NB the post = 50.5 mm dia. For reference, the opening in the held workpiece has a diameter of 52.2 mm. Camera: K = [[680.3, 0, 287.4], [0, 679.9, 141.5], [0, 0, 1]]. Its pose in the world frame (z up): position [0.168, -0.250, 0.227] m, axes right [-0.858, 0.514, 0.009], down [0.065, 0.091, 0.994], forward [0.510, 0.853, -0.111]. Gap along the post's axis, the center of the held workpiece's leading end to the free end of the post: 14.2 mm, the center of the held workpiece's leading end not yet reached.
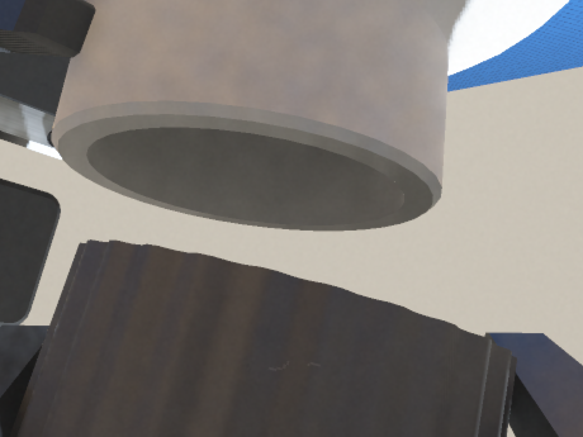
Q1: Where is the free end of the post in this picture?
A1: (246, 186)
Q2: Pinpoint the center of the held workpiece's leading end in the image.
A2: (291, 307)
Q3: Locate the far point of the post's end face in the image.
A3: (246, 225)
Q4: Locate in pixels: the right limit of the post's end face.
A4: (427, 210)
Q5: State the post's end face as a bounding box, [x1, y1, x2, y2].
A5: [58, 114, 432, 230]
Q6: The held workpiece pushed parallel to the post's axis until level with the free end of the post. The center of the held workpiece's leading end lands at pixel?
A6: (304, 205)
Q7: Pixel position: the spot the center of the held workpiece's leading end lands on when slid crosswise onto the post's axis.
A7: (229, 294)
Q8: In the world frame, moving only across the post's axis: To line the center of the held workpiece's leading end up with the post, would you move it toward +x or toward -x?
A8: +x
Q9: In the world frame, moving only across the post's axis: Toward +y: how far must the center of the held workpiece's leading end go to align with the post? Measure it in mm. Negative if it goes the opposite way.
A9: -9
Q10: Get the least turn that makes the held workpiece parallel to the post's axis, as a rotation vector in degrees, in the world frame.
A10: [-4, -6, -2]
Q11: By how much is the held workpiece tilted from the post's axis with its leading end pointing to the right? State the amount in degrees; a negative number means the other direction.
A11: +7
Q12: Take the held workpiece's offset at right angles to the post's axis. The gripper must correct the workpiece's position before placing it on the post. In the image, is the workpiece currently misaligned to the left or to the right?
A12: To the right
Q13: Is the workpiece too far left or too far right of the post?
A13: right
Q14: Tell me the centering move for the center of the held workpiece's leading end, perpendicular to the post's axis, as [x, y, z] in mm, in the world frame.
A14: [3.7, -9.0, -2.5]
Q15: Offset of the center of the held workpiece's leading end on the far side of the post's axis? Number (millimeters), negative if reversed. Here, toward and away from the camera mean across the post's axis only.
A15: +6
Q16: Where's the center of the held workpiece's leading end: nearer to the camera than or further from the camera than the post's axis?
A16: Further
